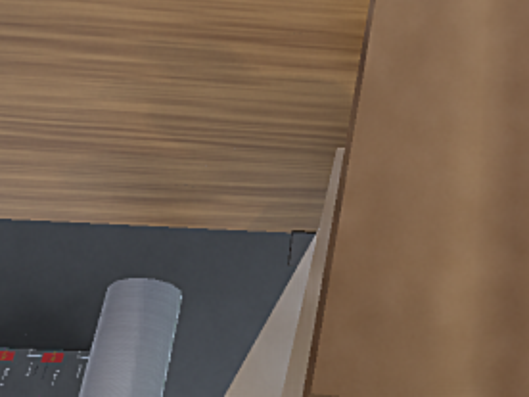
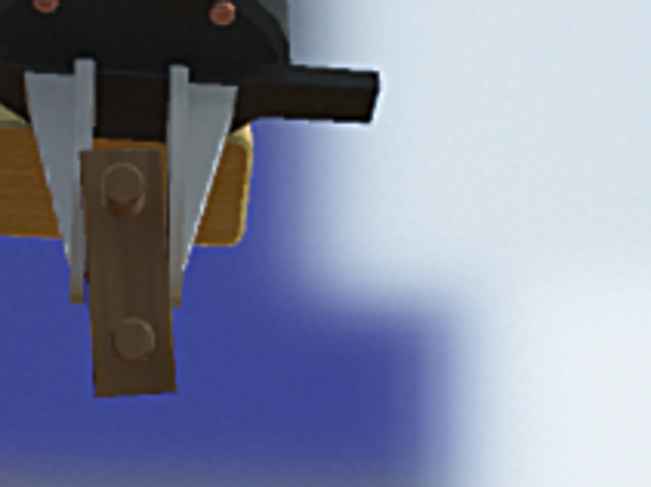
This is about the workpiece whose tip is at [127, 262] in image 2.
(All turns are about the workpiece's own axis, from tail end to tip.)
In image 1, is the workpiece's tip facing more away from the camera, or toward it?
away
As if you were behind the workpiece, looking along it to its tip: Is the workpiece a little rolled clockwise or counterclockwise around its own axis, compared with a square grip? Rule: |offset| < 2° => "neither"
clockwise
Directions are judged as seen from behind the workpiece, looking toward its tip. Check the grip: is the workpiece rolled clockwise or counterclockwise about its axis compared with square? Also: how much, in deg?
5° clockwise
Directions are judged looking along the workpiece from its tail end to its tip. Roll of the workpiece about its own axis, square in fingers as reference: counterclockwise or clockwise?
clockwise
